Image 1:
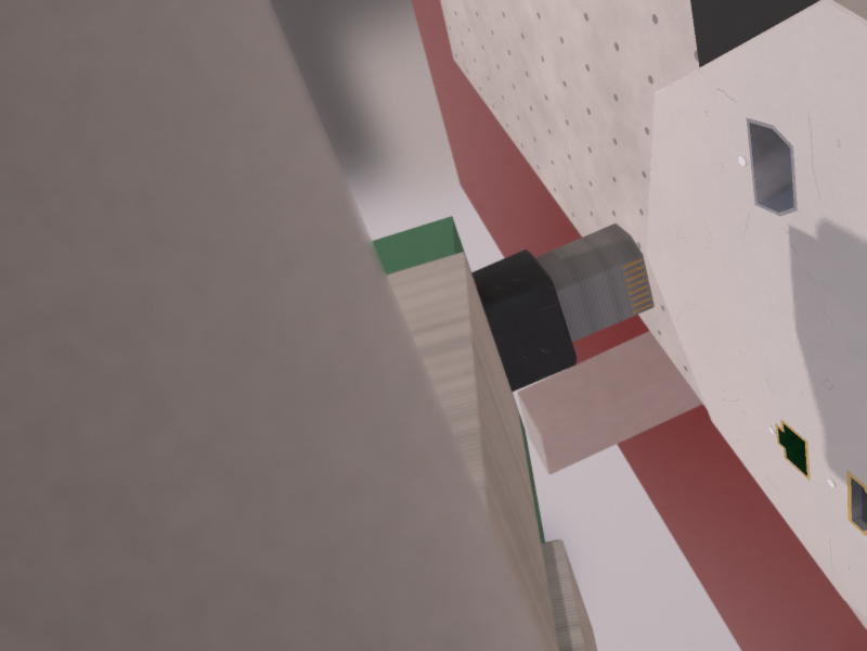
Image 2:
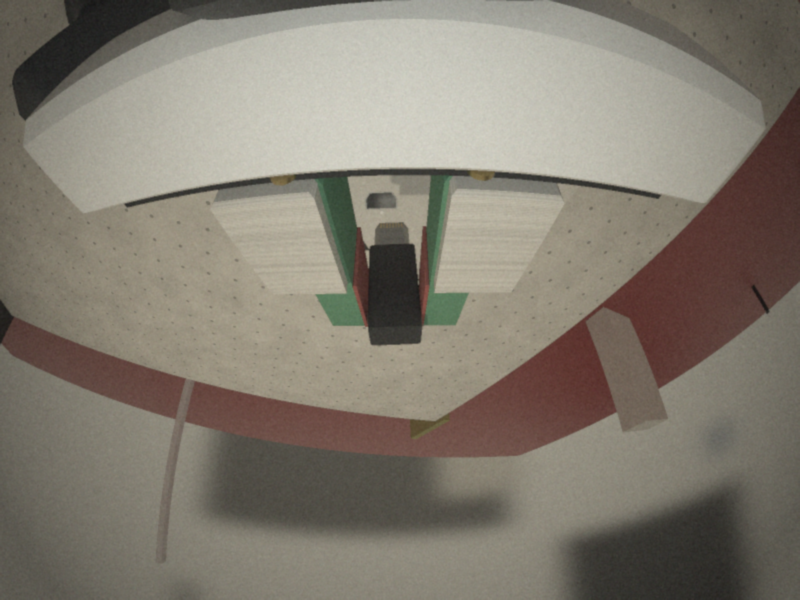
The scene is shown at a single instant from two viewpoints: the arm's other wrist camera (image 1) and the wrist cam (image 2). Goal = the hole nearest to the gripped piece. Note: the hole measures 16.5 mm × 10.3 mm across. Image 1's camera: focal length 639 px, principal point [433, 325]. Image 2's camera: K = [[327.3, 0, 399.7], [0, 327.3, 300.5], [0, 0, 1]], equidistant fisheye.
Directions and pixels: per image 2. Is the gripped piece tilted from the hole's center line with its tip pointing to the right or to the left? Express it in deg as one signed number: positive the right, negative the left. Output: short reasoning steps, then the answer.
Tip at [391, 229]
50 mm back along its center line: [394, 318]
If it were straight, that would be at [393, 314]
The difference has a component of 1.1 px to the right
At about 2.64 px/mm, that's 1.1 / 2.64 = 0.4 mm
Its back end leans asin(0.4 / 50) = 0° that way
Answer: 0
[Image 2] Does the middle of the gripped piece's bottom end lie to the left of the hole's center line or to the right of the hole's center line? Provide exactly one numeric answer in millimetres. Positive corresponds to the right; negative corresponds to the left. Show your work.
Tip at [391, 229], hole at [381, 200]
Gap along the axis ≈ 29.7 mm
Pushed straight in, it lands at [390, 196]
Its miss has a component of 9.8 px to the right
Scale that way ≈ 1.82 px/mm
Offset = 9.8 / 1.82 = 5.4 mm
Answer: +5.4
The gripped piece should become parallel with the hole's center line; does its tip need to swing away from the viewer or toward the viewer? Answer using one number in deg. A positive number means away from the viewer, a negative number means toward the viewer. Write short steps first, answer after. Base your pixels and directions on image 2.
If it were straight, the gripped piece would be seen about 39° from end-on
It's seen about 42° from end-on
Its back end leans 42 - 39 = 3° away from the viewer, so its tip points toward the viewer
Answer: +3
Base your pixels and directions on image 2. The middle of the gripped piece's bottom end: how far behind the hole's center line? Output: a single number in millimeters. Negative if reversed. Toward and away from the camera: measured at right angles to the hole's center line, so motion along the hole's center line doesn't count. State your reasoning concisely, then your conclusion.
Image 2: tip at [391, 229], hole at [381, 200]
Image 1: tip at [637, 270], hole at [772, 170]
Let g be the gap along the axis, d the offset away from image 2's camera, and s the offset to the right in image 2
s ≈ 5.4 mm
In image 2 it looks 14.0 mm out along the axis: 0.56 g + 0.83 d - 0.02 s = 14.0
In image 1 it looks 25.6 mm out along the axis: 0.85 g + 0.44 d + 0.28 s = 25.6
Solving: g = 30.0 mm, d = -3.3 mm
Answer: -3.3
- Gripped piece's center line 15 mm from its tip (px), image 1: [560, 302]
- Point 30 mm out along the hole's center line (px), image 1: [622, 239]
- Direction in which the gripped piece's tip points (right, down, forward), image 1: [0.92, -0.39, -0.03]
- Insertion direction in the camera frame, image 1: [0.91, -0.42, 0.02]
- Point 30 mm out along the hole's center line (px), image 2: [380, 234]
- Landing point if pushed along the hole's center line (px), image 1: [784, 202]
